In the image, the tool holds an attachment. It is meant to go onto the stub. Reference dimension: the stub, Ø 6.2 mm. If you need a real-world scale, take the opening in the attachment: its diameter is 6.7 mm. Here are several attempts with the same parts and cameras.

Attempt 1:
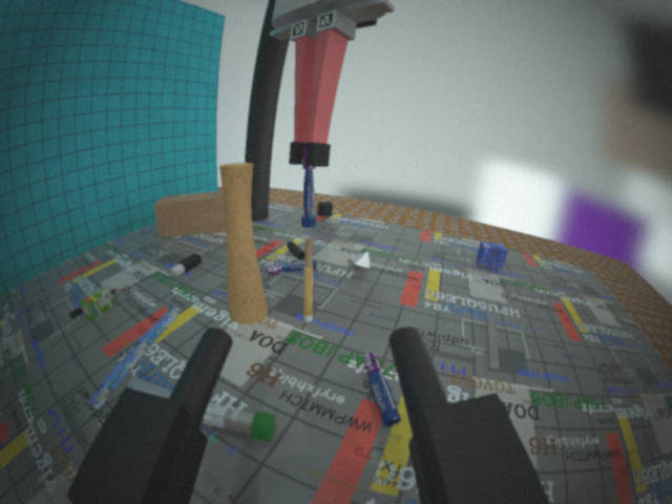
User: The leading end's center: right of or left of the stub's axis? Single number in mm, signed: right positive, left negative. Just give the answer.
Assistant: -0.5

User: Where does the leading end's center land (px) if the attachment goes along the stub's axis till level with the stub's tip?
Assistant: [308, 237]

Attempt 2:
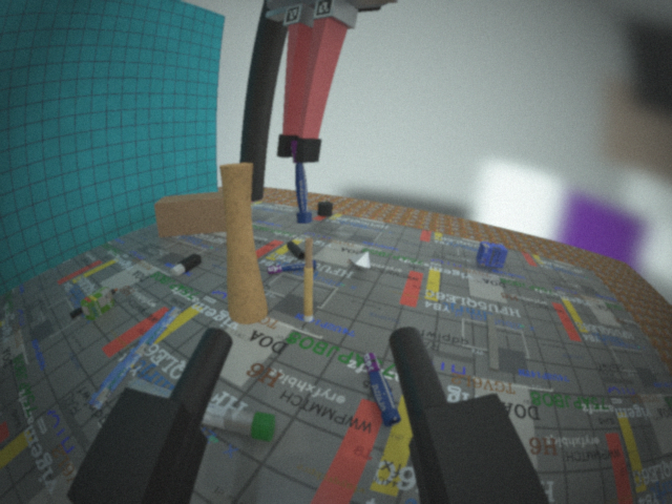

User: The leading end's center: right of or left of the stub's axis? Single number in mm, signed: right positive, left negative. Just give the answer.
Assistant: -3.8

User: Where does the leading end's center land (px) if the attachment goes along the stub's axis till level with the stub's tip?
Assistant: [304, 240]

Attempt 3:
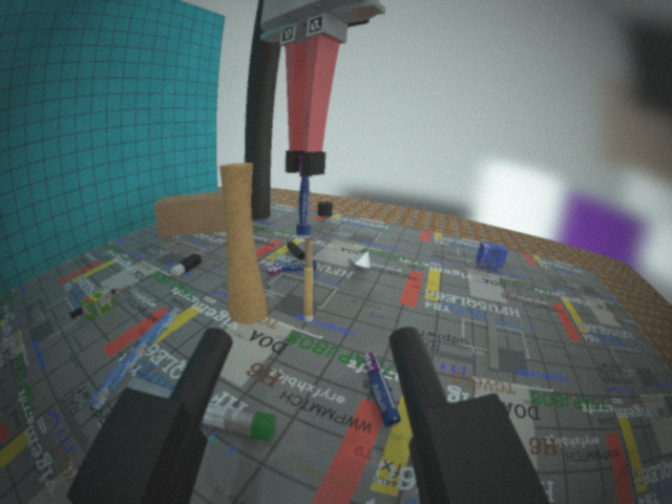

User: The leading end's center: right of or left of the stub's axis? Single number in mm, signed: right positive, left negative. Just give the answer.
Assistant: -4.6

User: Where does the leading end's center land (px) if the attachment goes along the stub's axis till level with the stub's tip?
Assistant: [303, 239]

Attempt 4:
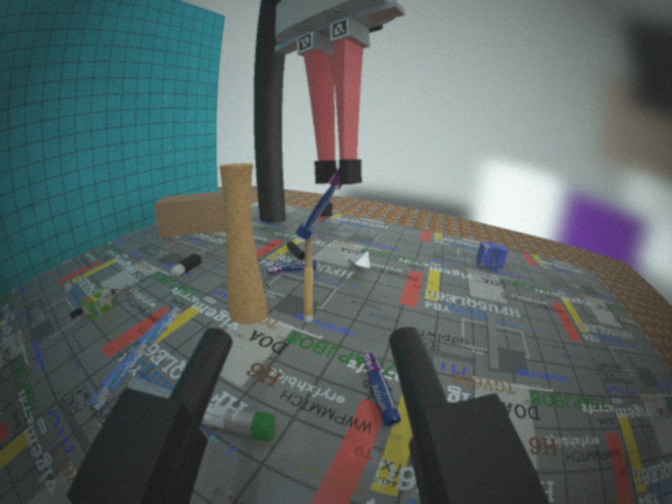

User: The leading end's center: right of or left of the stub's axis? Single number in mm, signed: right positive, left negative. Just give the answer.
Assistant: -5.6

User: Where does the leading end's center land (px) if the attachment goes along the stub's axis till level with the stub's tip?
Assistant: [302, 241]

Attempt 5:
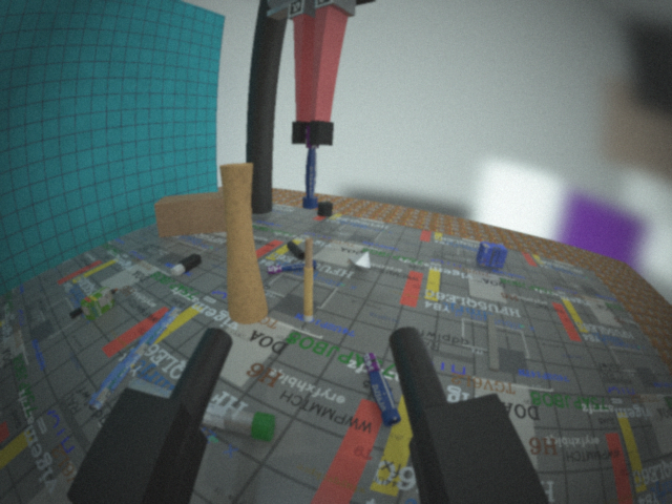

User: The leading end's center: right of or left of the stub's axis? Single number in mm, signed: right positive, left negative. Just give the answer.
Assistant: 0.0

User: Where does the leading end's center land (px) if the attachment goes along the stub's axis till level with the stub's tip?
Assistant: [309, 239]

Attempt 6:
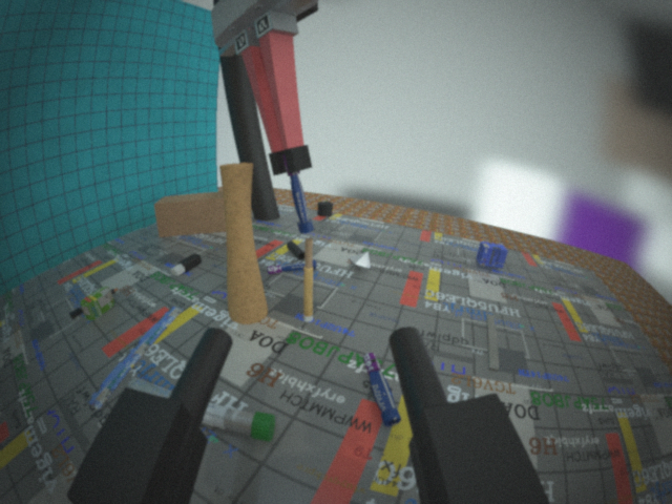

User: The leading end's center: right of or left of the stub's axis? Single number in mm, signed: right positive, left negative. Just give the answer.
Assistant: -2.0

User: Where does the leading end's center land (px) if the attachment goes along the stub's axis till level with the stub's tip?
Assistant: [306, 239]
